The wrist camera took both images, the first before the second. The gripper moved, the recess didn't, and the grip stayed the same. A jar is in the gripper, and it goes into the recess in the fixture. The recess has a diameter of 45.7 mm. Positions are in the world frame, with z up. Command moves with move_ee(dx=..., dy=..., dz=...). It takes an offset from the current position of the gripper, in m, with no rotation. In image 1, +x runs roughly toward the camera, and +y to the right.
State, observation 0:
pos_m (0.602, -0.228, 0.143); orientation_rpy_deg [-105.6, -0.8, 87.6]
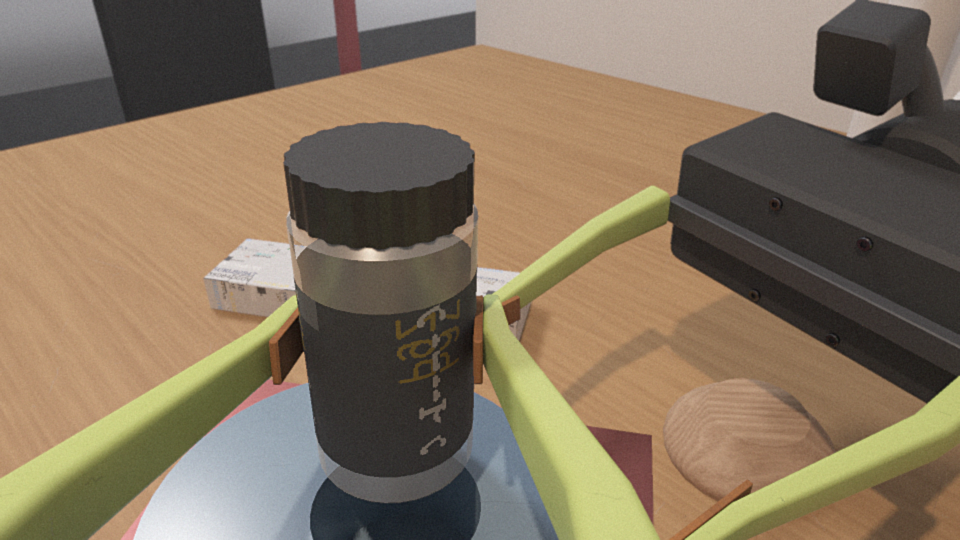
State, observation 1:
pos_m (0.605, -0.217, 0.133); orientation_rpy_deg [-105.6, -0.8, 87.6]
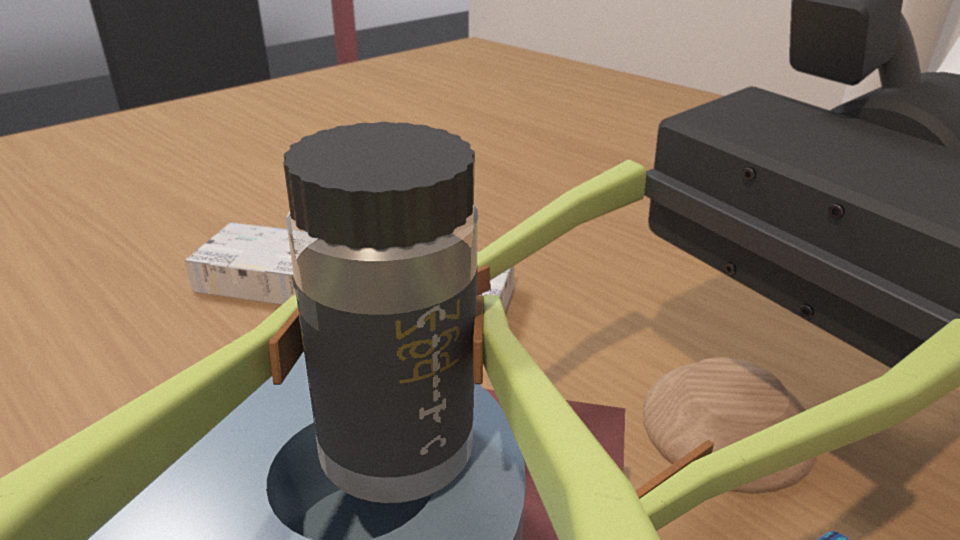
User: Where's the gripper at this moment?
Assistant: (0.605, -0.217, 0.133)

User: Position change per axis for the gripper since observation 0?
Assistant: (0.003, 0.011, -0.010)
